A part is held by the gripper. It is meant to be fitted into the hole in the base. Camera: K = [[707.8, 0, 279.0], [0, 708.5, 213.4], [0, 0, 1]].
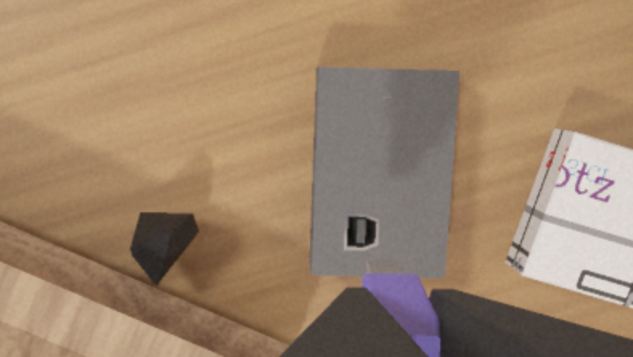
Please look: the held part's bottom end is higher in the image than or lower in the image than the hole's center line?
Lower
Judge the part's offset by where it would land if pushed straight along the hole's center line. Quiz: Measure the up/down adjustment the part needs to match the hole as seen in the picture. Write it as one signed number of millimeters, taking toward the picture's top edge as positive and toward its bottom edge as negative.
+4 mm
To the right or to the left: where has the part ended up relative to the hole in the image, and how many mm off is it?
To the right, 1 mm
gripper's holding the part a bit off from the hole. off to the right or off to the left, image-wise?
to the right
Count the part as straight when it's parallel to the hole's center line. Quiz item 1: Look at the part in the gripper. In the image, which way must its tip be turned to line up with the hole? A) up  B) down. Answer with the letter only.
B
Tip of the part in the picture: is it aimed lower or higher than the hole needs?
higher
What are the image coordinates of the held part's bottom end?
(382, 276)
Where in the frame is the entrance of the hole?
(361, 232)
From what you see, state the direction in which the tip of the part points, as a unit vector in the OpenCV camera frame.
[0.02, -0.28, 0.96]
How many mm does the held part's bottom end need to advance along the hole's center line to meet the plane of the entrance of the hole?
Can't tell exactly when looking along the axis: roughly 19 to 39 mm. A look from the side would settle it.
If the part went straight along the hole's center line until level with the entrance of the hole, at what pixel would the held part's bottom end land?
(366, 246)
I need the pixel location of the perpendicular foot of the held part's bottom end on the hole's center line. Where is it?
(376, 259)
